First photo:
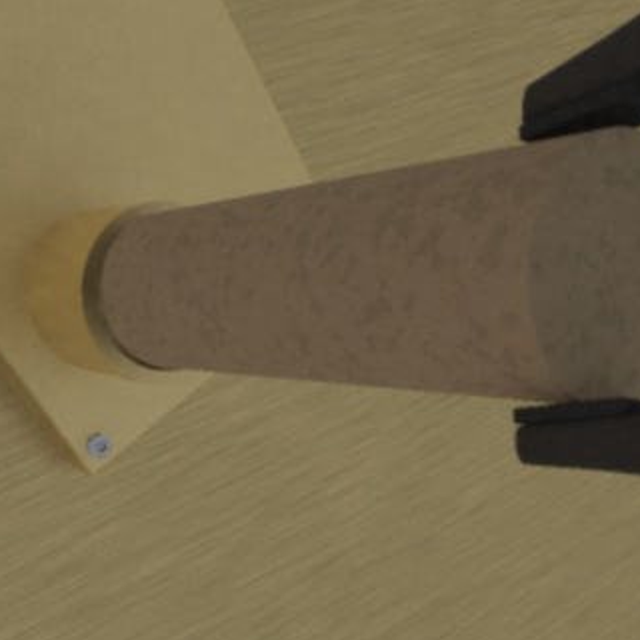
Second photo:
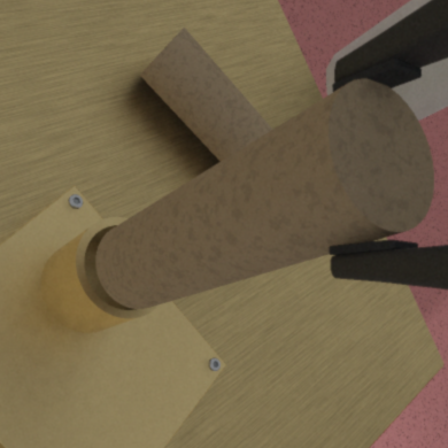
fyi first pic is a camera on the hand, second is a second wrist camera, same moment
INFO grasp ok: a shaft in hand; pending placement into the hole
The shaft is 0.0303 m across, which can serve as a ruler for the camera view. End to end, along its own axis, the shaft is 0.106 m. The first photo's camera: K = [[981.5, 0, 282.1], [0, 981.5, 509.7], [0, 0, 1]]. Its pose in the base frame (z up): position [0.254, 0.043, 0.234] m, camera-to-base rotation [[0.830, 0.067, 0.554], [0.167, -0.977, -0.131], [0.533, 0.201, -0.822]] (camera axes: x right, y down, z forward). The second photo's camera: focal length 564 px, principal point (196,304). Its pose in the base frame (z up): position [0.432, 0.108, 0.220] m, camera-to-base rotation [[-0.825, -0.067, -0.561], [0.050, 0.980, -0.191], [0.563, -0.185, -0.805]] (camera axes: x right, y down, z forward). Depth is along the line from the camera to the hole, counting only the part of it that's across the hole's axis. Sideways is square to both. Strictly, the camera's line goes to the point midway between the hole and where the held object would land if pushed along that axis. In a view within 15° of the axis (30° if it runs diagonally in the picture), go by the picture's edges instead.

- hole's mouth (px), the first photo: (167,295)
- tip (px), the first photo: (172,291)
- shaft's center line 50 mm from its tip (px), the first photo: (322,284)
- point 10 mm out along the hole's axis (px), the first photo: (189,296)
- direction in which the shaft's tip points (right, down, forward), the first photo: [-0.56, -0.16, 0.81]
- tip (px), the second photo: (136,265)
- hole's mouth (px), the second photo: (125,267)
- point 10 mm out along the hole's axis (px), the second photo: (138,260)
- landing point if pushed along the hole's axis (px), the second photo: (129,269)
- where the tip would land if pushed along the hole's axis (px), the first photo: (160,290)

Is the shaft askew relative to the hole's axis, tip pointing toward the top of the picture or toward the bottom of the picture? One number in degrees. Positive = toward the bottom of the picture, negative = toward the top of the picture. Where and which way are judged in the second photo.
-1.3

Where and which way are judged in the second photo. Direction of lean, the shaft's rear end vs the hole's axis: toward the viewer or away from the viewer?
toward

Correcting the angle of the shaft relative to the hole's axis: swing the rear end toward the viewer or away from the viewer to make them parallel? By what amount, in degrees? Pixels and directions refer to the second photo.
away, 2.7°

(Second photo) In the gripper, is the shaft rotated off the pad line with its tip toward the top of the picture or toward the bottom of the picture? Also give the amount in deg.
down, 8.7°

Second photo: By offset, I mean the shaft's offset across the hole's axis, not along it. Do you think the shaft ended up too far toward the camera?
No

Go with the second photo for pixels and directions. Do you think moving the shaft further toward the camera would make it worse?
No

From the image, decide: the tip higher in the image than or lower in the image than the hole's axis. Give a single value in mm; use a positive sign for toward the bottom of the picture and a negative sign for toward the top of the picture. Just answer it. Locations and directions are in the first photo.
-0.9

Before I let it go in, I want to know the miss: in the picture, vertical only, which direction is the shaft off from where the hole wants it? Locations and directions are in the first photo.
Up
